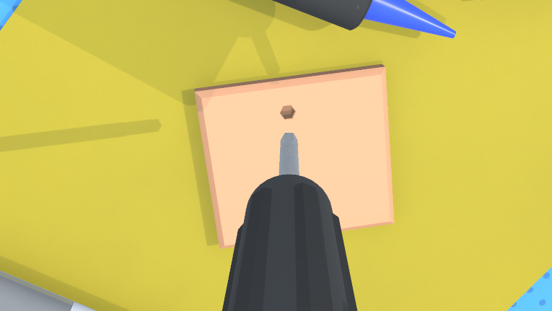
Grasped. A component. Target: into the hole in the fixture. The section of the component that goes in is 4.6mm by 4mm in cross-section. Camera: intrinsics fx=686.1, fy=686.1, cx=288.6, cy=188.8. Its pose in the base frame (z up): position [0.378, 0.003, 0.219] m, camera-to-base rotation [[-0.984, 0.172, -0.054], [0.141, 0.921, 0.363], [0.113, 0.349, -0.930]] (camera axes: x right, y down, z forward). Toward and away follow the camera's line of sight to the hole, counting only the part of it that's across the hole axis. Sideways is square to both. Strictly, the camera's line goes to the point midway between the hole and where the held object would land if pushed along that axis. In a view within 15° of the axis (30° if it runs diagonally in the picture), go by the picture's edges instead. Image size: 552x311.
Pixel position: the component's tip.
(289, 139)
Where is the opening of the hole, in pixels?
(287, 112)
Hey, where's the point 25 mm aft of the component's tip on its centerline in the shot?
(289, 165)
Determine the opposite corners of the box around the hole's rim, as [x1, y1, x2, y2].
[280, 105, 294, 119]
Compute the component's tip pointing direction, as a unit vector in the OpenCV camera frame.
[0.00, -0.30, 0.95]
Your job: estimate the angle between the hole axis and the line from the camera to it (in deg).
16
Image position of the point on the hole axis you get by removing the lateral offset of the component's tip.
(302, 145)
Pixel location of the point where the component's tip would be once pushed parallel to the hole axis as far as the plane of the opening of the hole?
(276, 107)
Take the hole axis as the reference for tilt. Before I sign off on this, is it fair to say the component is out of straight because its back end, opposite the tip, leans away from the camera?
No
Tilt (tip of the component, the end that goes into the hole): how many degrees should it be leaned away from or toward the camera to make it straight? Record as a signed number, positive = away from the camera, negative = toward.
-5°
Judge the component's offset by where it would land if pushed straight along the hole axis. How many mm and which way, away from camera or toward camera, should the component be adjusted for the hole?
2.9 mm away from the camera.
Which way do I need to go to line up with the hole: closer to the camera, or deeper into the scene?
Deeper into the scene.
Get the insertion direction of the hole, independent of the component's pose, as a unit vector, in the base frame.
[0.00, 0.00, -1.00]
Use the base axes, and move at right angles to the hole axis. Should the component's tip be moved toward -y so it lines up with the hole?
No
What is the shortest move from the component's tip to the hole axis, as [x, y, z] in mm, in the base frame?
[-3.4, 2.1, 0.0]
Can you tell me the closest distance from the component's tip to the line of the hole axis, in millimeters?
4.0
